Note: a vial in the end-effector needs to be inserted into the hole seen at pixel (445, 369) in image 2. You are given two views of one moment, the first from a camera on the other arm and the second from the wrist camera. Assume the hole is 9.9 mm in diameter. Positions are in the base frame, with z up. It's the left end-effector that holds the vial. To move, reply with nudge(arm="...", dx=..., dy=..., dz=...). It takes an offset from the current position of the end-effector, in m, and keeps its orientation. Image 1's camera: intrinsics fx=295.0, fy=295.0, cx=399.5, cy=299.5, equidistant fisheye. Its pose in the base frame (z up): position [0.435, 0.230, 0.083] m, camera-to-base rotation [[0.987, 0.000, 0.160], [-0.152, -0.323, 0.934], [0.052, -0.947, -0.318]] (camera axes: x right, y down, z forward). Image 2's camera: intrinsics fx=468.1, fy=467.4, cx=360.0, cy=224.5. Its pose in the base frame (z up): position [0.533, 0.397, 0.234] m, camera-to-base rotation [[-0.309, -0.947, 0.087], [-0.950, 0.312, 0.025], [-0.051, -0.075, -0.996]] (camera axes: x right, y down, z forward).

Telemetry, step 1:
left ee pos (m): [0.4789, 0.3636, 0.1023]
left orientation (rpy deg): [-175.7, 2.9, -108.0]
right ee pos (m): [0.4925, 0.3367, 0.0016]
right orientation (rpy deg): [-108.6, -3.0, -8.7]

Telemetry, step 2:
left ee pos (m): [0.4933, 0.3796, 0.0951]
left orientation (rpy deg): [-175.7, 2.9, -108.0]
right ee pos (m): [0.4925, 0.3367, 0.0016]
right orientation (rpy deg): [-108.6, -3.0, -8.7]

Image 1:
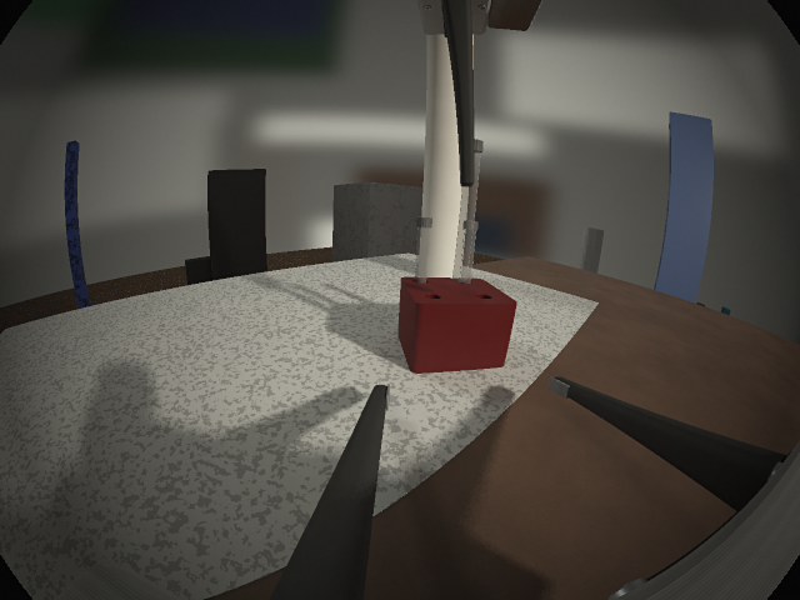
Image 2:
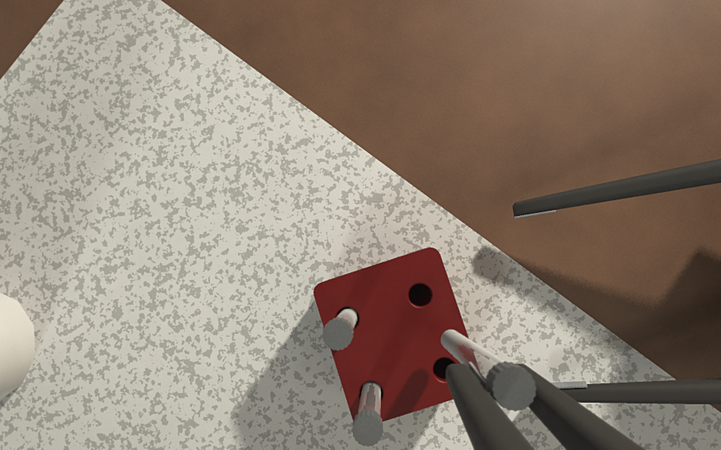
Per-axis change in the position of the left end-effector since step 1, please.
[0.0144, 0.0160, -0.0072]
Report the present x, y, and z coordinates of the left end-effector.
[0.4933, 0.3796, 0.0951]
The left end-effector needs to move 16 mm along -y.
nudge(arm="left", dx=0.0000, dy=-0.0160, dz=0.0000)
